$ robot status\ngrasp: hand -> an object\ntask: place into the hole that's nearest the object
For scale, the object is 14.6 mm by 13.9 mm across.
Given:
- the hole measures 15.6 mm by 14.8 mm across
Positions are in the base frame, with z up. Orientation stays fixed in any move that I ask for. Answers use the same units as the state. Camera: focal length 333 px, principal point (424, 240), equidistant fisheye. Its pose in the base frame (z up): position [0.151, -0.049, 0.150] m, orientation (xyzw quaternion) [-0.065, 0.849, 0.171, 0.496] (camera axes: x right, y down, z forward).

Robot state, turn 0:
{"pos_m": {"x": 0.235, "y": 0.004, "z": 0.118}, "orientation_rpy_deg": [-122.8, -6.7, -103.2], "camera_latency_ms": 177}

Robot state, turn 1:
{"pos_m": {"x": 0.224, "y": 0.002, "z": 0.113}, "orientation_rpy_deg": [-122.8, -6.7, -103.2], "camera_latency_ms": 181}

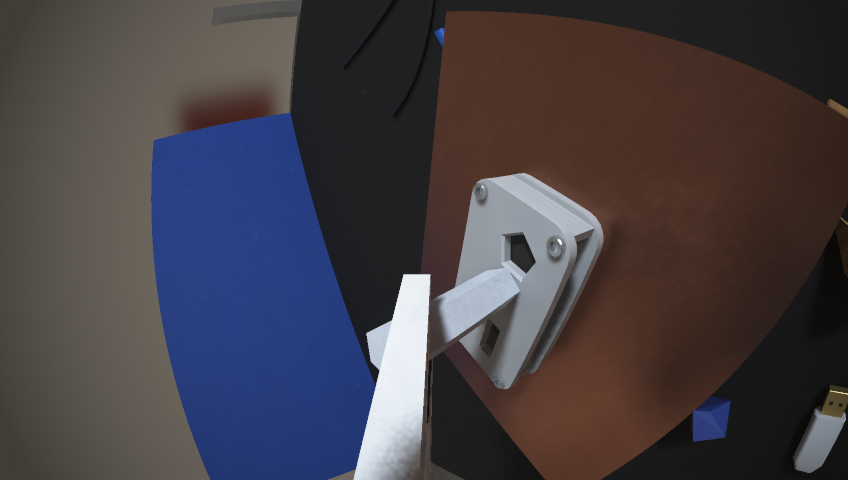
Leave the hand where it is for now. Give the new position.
{"x": 0.224, "y": 0.002, "z": 0.113}
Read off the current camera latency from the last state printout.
181 ms
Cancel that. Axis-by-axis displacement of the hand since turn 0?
{"x": -0.011, "y": -0.002, "z": -0.005}
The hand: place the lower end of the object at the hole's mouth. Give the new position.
{"x": 0.220, "y": -0.011, "z": 0.111}
